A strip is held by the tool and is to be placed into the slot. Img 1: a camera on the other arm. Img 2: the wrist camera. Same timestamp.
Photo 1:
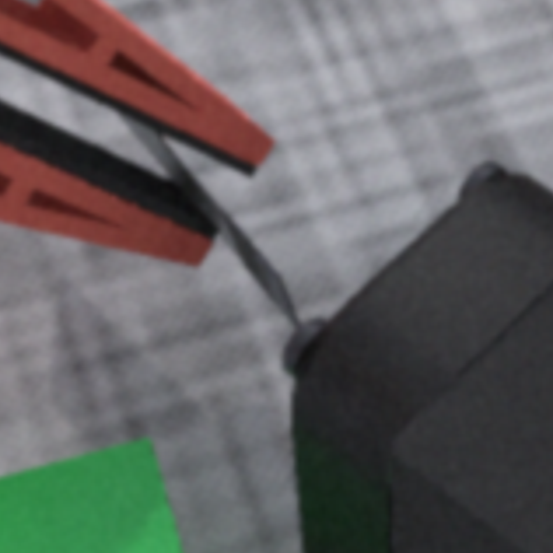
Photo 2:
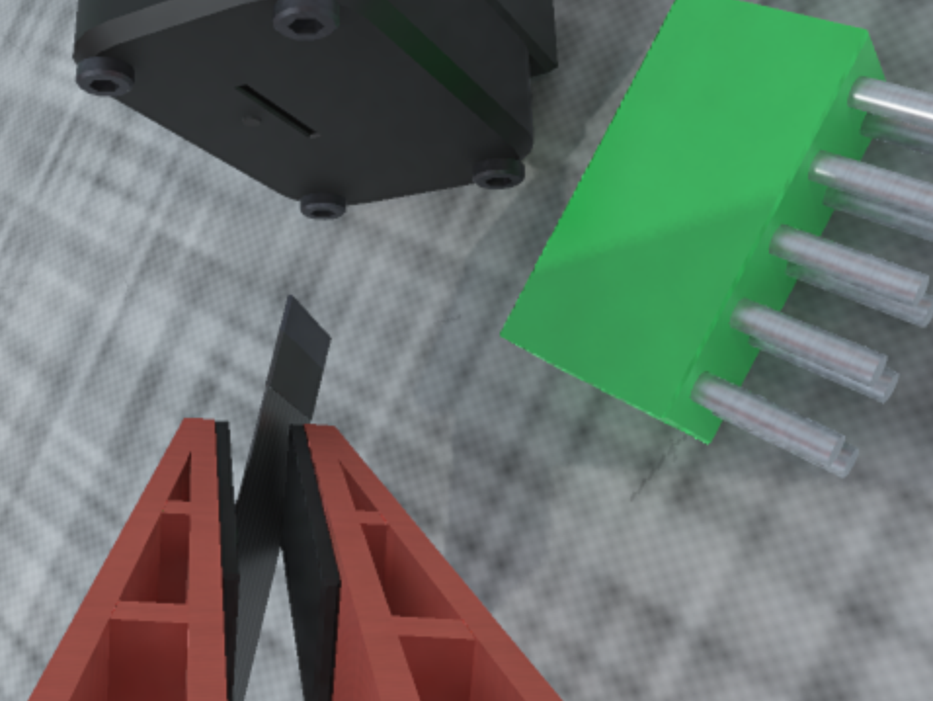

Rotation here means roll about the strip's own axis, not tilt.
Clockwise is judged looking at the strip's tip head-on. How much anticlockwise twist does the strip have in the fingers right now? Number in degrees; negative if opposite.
-24.4
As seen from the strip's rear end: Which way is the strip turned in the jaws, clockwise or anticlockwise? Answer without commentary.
Anticlockwise
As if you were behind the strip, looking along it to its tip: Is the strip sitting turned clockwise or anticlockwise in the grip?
Anticlockwise
